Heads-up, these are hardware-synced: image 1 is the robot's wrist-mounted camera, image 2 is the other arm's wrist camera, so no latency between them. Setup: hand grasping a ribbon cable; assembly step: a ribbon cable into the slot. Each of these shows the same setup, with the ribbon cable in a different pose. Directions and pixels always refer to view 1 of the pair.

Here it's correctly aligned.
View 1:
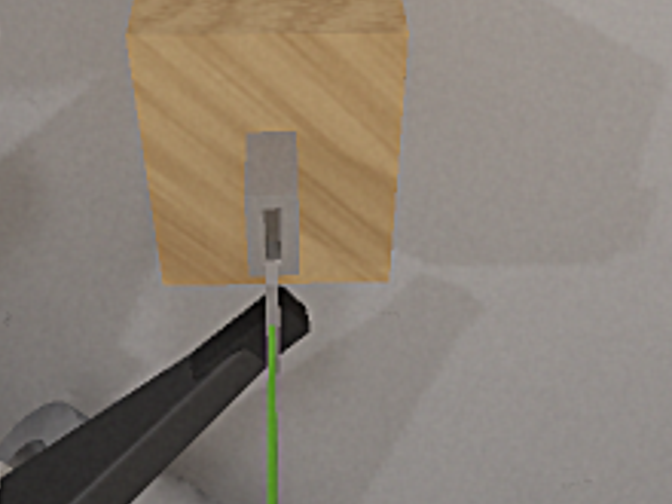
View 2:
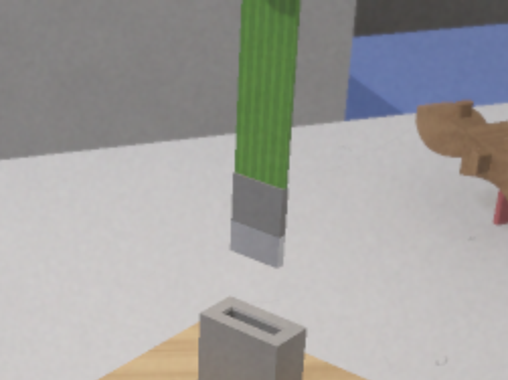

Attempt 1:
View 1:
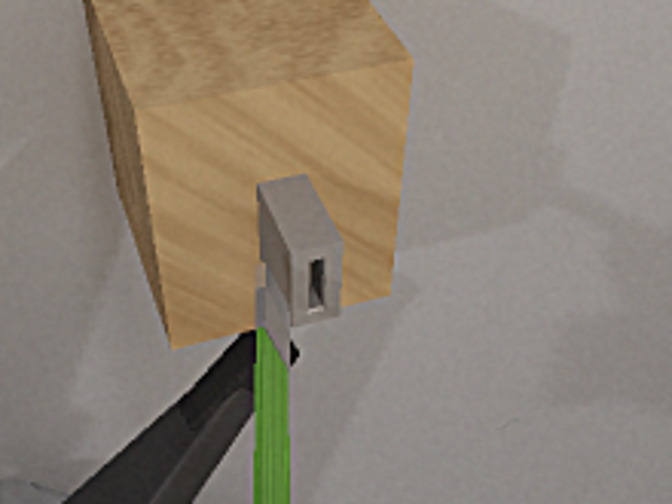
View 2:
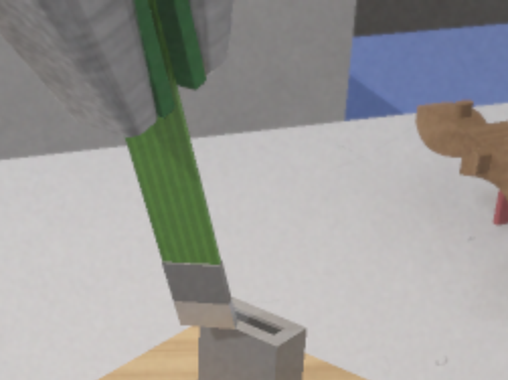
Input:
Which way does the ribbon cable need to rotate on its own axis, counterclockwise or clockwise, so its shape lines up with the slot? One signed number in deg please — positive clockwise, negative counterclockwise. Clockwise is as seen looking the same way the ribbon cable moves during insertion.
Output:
+20

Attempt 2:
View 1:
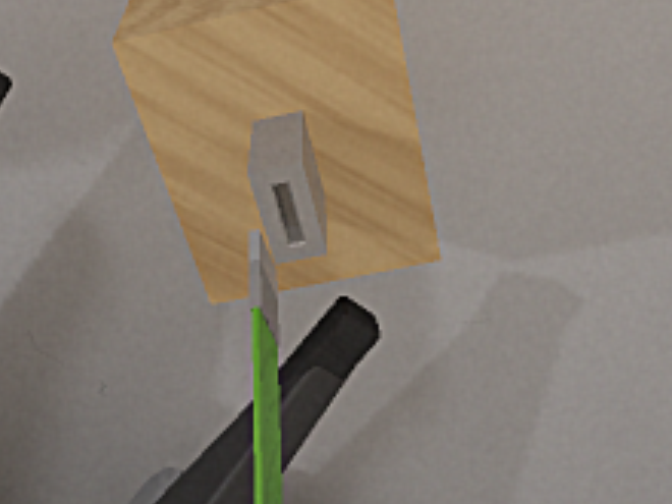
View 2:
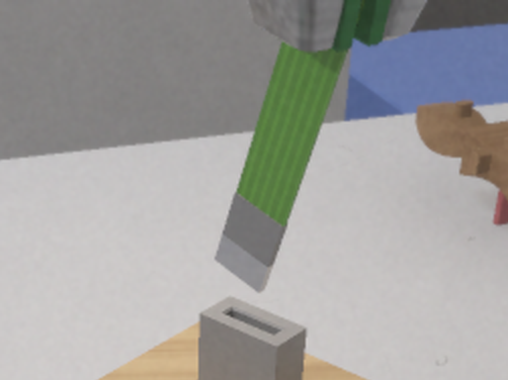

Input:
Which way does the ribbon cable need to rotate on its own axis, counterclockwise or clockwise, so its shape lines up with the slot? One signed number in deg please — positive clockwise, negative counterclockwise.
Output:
0

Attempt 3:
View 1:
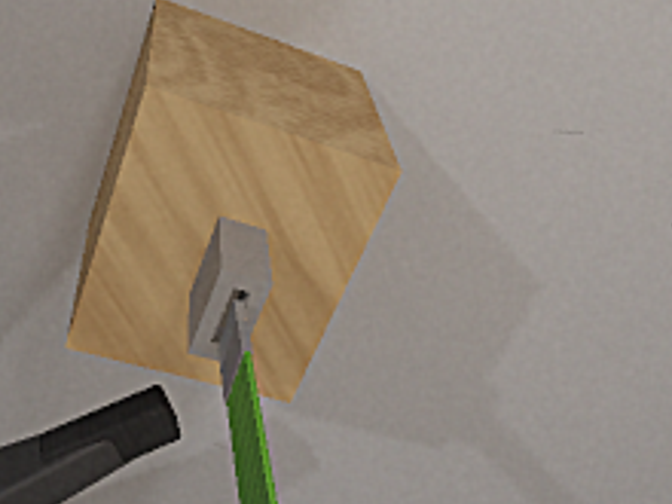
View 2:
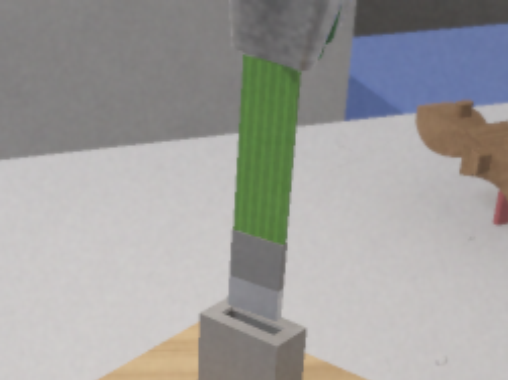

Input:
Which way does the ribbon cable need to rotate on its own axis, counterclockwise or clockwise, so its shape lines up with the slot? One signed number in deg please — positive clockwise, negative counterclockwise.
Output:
+4

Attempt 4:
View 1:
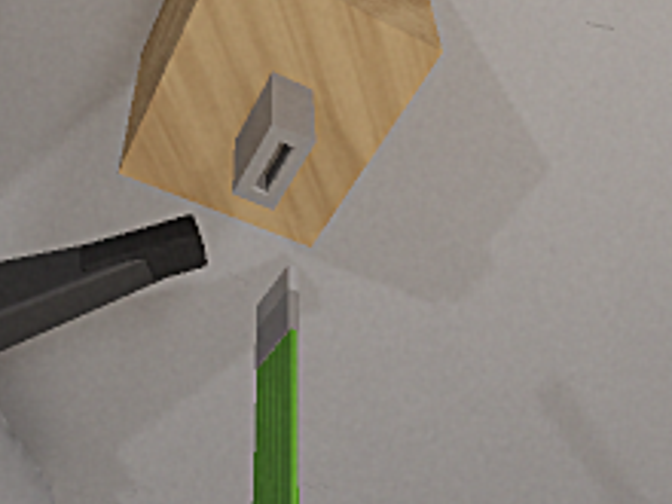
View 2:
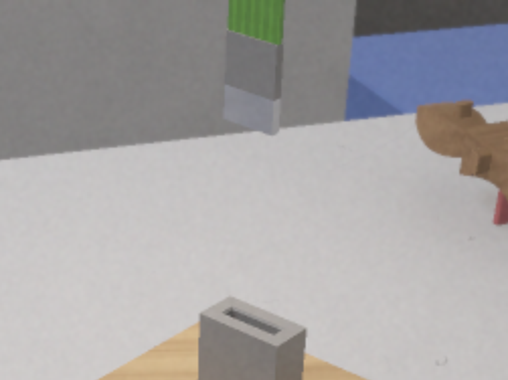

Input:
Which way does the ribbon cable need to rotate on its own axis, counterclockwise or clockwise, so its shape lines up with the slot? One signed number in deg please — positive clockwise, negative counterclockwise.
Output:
-3

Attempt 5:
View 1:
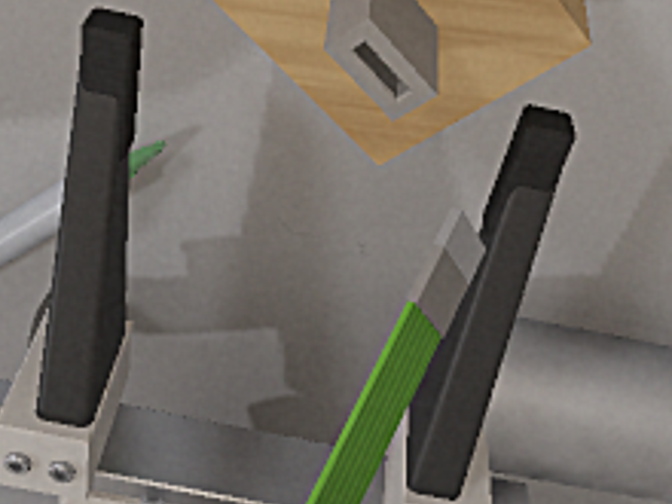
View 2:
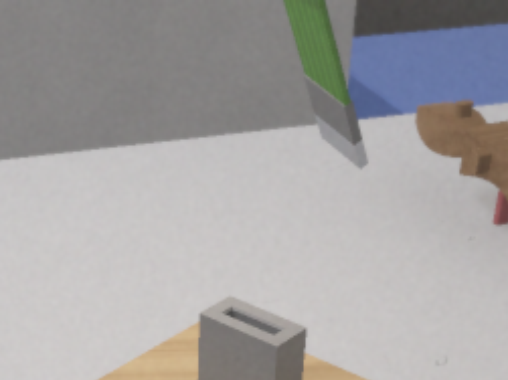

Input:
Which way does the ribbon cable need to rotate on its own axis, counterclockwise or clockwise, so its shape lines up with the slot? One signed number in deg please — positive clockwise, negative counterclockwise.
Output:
-18
